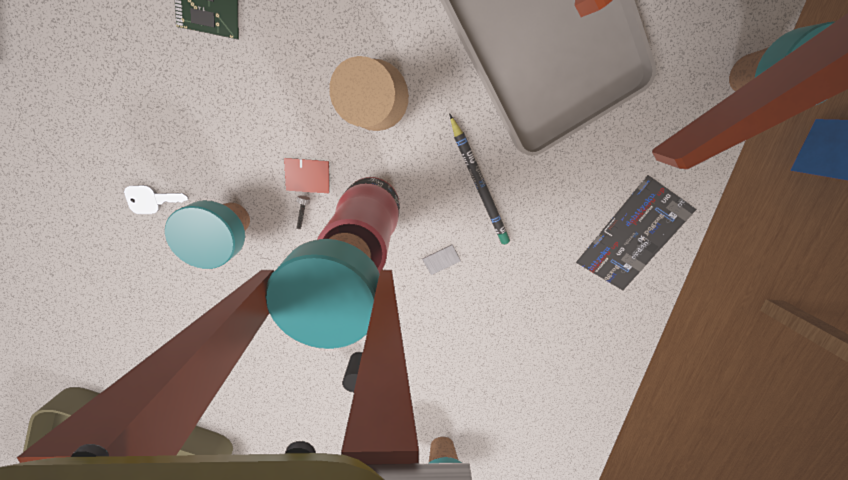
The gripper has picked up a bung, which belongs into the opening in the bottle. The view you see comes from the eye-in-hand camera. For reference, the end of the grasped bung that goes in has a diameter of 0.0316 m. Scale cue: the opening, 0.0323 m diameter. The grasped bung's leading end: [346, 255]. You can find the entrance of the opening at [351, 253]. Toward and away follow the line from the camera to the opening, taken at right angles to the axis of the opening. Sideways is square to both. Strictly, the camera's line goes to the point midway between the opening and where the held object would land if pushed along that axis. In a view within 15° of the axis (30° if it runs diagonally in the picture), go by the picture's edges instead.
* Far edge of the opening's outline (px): [340, 278]
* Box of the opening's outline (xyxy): [319, 223, 382, 280]
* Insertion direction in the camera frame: [-0.03, -0.37, 0.93]
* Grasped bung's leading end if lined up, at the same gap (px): [350, 254]
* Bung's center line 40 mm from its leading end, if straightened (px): [328, 295]
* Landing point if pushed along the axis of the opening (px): [347, 253]

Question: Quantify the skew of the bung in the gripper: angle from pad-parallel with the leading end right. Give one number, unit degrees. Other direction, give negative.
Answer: 2

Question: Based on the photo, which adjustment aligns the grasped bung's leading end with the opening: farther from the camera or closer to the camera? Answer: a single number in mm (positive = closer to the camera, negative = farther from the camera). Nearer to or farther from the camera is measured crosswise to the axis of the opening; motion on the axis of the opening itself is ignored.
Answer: 1

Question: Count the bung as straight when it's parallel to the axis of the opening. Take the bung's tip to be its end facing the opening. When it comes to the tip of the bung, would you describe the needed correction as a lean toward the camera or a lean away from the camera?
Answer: Away

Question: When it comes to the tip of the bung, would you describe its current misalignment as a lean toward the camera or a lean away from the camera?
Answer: Toward
